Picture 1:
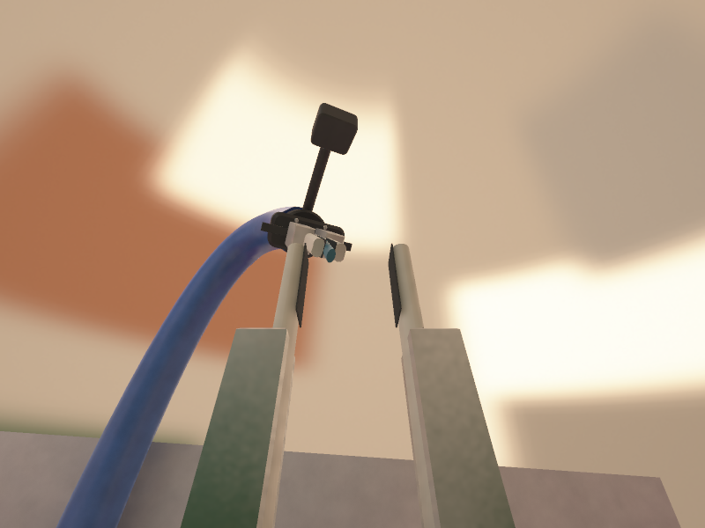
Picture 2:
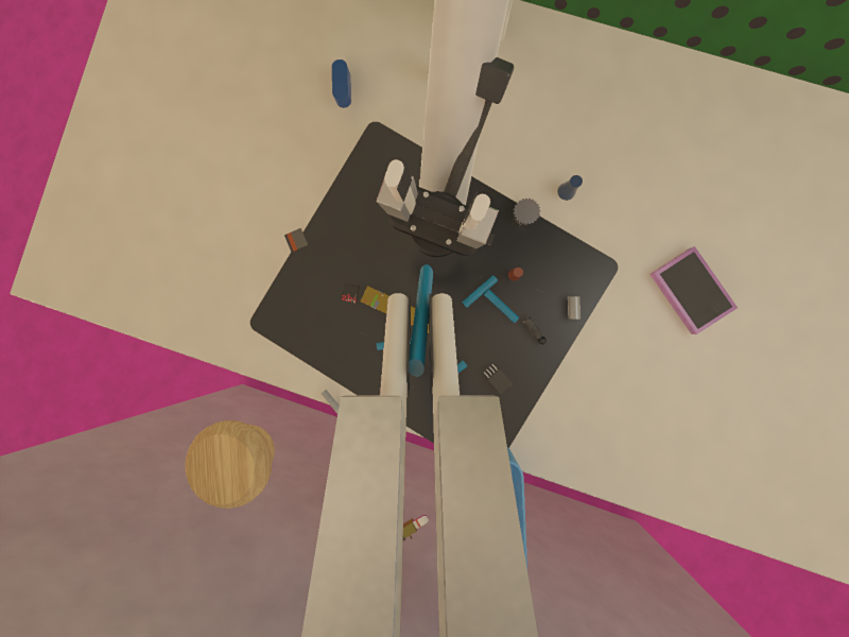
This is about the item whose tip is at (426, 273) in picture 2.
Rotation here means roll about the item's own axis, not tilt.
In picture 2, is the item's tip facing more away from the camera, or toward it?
Away
